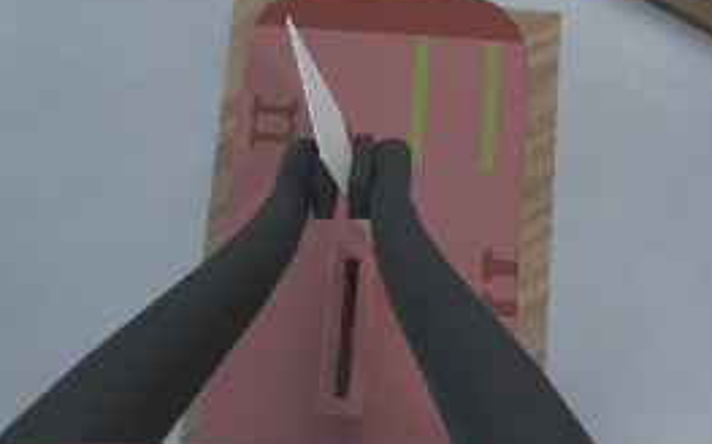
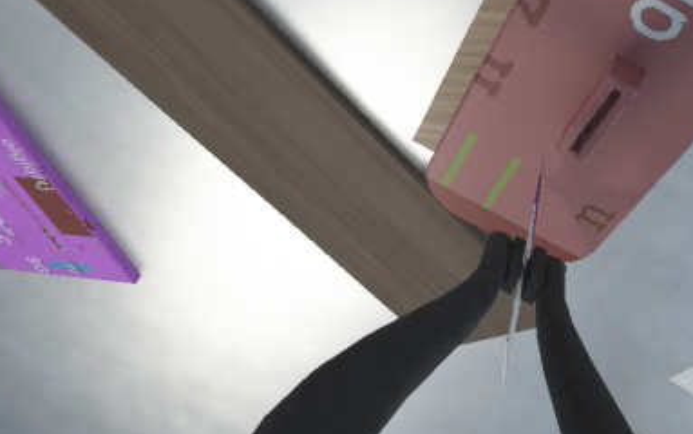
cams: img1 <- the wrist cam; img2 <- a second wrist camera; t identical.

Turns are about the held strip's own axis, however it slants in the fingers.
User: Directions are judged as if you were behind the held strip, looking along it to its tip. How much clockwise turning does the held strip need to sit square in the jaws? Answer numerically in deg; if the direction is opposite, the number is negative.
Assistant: 14.5
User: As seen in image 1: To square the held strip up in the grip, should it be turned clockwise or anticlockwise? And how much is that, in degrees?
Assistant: Clockwise, 14.5 degrees
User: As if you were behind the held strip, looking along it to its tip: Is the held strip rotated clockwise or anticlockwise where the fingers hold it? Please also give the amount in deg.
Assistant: Anticlockwise, 14.5 degrees
